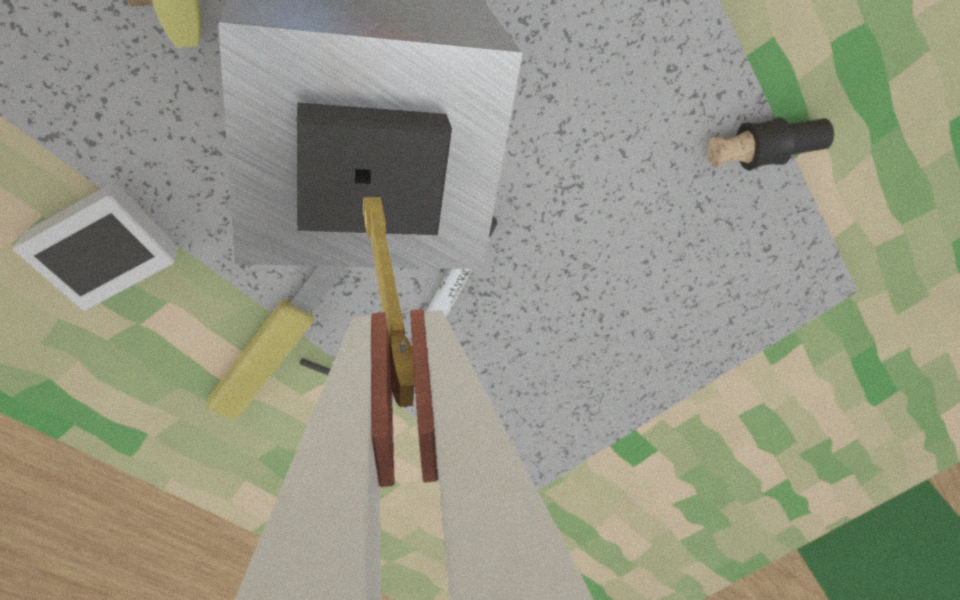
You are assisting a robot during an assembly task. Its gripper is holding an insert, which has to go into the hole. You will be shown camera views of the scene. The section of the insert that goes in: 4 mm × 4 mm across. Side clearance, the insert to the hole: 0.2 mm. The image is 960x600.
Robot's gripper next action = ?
Roll the insert 2.4° clockwise, as seen from its rear end. Move the insert 1.3 mm to the left and 6.9 mm further from the camera. Then slide it straight in.
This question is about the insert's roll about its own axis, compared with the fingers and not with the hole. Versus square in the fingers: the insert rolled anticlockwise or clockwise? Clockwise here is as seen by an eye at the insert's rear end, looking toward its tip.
clockwise
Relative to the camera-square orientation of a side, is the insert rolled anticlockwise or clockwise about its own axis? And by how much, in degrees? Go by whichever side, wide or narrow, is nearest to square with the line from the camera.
clockwise, 10.1°
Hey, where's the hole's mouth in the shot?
(362, 176)
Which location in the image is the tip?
(371, 204)
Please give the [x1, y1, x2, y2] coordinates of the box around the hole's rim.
[354, 168, 371, 184]
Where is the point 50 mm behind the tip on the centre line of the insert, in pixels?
(396, 338)
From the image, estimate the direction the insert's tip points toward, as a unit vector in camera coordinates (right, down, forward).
[-0.21, -0.60, 0.77]
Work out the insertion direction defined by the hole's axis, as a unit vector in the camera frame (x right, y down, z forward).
[-0.19, -0.60, 0.78]
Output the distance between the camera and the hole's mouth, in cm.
19.5 cm
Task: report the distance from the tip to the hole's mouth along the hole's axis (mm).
28.8 mm
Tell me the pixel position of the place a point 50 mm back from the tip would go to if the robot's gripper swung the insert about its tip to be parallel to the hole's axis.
(389, 339)
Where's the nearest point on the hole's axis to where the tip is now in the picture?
(369, 230)
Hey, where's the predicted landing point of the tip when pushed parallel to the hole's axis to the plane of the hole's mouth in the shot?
(365, 152)
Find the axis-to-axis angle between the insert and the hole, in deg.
1.4°
